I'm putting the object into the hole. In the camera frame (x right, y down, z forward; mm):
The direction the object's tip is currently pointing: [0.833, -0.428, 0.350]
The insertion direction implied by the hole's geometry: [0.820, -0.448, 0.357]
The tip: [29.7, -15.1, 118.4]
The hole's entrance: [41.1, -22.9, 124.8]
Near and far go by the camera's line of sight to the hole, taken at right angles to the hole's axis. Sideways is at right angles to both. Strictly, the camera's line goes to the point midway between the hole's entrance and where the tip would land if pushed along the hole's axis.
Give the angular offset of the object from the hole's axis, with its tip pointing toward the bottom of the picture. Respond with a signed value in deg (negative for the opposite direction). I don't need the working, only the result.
1

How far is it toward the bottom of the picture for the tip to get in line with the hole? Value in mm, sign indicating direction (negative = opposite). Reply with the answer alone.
-1.3

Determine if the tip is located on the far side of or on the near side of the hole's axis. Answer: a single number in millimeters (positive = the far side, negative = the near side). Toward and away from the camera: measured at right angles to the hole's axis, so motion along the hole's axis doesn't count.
-1.0
